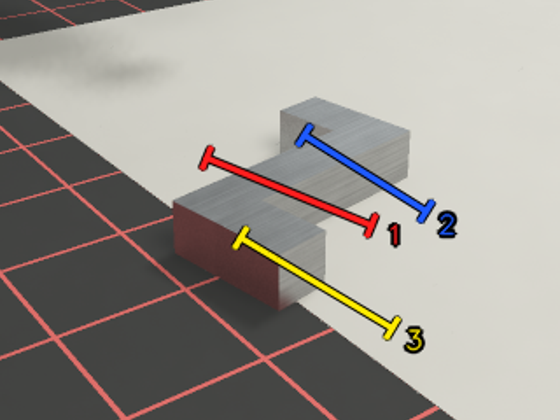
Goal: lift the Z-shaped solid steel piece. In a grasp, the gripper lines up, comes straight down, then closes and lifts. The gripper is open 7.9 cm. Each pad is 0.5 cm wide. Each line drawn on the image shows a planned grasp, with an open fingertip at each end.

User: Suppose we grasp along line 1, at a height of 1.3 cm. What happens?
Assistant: It's held firmly, and lifts cleanly.
